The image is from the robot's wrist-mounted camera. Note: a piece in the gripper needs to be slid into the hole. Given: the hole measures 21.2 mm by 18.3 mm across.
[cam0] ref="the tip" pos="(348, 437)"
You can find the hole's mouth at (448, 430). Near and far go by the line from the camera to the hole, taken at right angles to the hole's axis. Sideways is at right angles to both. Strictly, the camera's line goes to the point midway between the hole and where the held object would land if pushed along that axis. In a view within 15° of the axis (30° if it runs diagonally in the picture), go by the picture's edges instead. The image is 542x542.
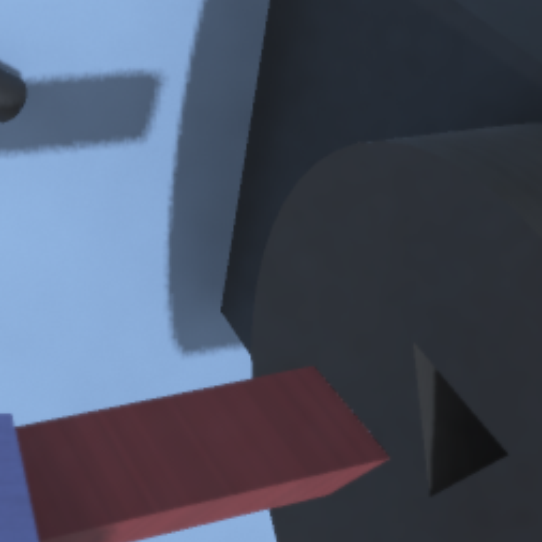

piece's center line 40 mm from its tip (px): (64, 502)
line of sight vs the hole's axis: 59 deg
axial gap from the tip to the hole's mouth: 13.6 mm
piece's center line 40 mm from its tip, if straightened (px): (55, 491)
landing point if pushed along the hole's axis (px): (439, 420)
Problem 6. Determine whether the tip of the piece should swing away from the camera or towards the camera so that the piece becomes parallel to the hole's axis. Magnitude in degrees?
towards, 4 deg
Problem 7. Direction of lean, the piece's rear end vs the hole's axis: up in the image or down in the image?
down
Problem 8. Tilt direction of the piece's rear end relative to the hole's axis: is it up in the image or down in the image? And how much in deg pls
down, 2 deg
